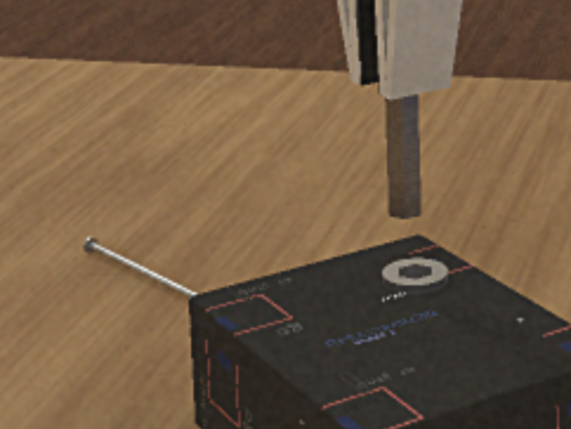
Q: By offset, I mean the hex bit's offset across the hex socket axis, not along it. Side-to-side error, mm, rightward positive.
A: -1.9 mm
